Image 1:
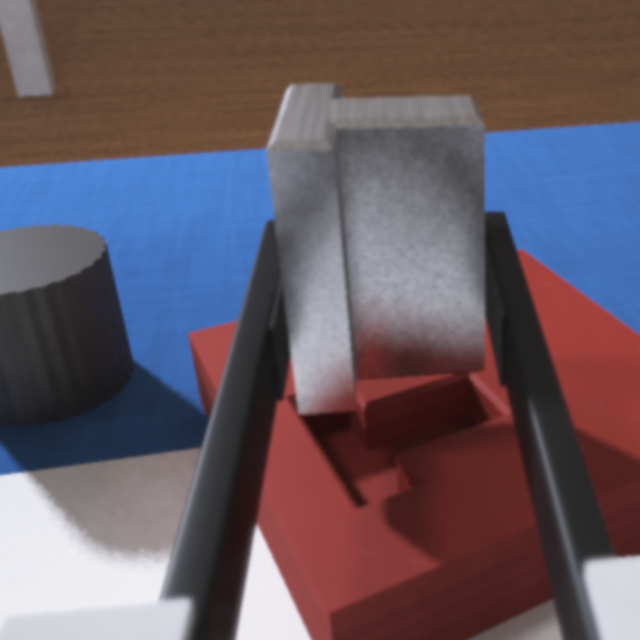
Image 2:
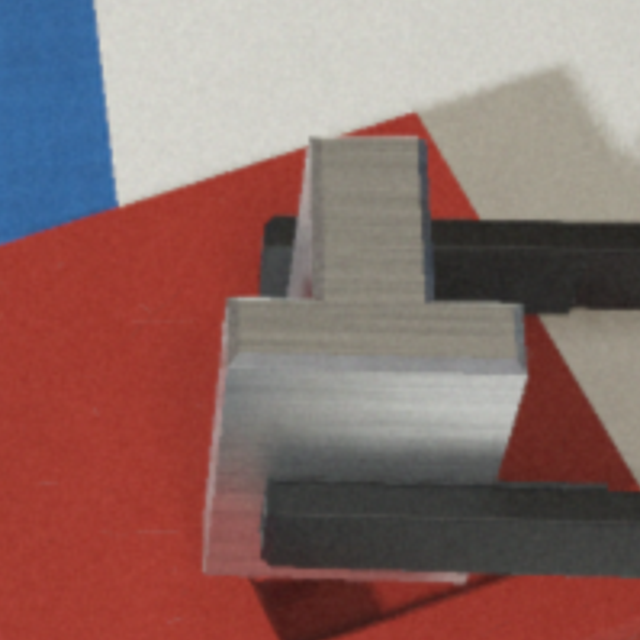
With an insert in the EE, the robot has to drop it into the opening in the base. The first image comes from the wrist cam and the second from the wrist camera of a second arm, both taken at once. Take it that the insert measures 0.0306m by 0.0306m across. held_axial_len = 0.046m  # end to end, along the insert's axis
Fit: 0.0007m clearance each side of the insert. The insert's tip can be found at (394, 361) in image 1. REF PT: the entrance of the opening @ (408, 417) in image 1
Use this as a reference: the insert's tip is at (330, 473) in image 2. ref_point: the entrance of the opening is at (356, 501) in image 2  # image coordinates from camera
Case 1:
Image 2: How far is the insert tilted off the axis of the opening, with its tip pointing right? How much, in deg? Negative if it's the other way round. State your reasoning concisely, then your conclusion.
Tip at (330, 473)
30 mm back along its center line: (356, 332)
If it were straight, that would be at (356, 332)
The difference has a component of 0.0 px right
At about 9.09 px/mm, that's 0.0 / 9.09 = 0.0 mm
Its upper end leans asin(0.0 / 30) = 0° that way
Answer: 0

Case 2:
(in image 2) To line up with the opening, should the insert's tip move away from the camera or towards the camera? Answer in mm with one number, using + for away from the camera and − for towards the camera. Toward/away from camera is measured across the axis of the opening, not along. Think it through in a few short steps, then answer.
Image 2: tip at (330, 473), opening at (356, 501)
Image 1: tip at (394, 361), opening at (408, 417)
Let g be the gap along the axis, d the offset away from image 2's camera, and s the offset to the right in image 2
s ≈ -3.7 mm
In image 2 it looks 2.7 mm out along the axis: 0.52 g + 0.85 d + 0.01 s = 2.7
In image 1 it looks 10.0 mm out along the axis: 0.8 g - 0.11 d - 0.59 s = 10.0
Solving: g = 9.4 mm, d = -2.5 mm
Answer: 2.5

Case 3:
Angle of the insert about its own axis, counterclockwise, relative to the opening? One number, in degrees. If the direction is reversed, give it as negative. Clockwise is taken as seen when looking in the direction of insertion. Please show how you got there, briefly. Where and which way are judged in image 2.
Across its tip, its midline runs from (214, 470) to (447, 476)
Matched to the opening, that would run from (223, 510) to (436, 437)
So it's rolled about 23° clockwise
Answer: -23
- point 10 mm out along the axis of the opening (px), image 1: (405, 371)
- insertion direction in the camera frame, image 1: [-0.02, 0.88, 0.47]
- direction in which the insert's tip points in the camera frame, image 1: [-0.02, 0.88, 0.47]
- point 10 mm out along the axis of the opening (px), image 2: (364, 459)
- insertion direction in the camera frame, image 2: [0.06, 0.49, 0.87]
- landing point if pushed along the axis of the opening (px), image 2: (323, 513)
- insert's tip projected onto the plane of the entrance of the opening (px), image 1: (397, 404)
